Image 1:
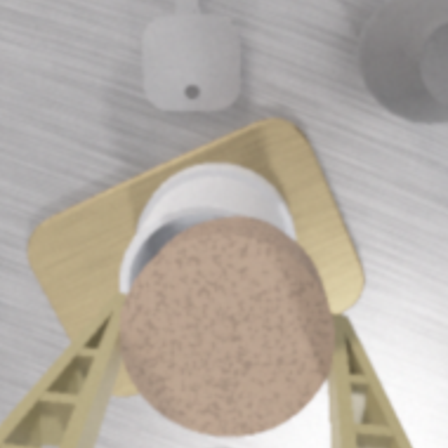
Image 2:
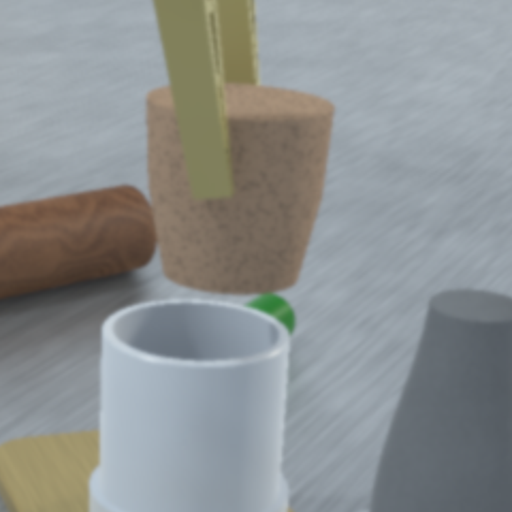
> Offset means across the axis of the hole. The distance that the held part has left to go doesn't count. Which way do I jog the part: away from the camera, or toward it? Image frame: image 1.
away
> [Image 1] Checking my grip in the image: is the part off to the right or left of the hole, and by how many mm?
Right, 7.0 mm
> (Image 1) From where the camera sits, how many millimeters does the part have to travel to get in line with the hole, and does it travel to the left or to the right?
7.0 mm, to the left
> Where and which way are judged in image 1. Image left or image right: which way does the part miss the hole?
Image right
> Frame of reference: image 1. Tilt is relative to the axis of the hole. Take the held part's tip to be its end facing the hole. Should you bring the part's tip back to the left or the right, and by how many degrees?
The left, 2°
